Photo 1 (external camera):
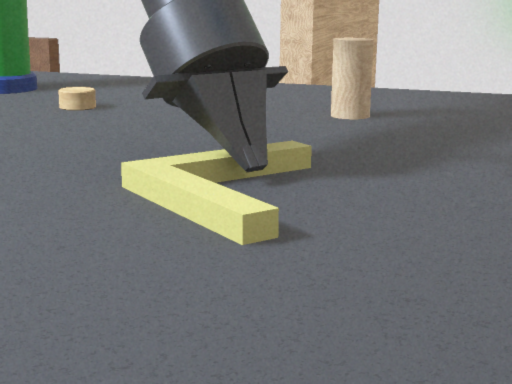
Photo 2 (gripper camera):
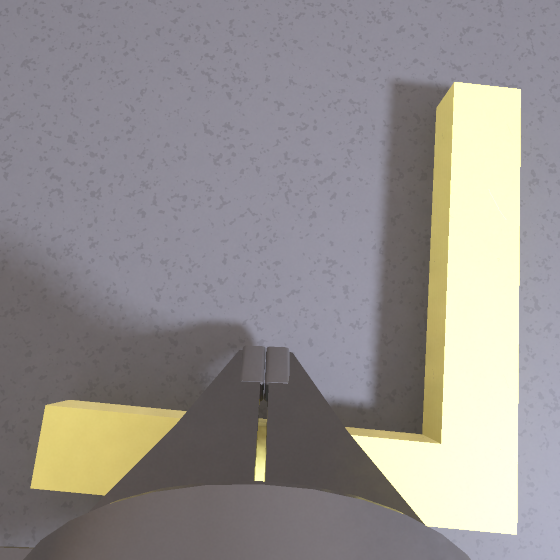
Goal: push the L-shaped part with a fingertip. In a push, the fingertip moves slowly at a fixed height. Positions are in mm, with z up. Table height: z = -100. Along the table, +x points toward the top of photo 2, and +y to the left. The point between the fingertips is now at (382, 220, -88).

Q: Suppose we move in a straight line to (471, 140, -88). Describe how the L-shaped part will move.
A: It slides, and turns clockwise by about 10° (seen from above).

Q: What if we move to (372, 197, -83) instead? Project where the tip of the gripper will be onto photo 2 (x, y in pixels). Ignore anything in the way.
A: (340, 386)

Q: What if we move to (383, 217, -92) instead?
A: (273, 352)

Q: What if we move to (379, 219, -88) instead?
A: (268, 364)
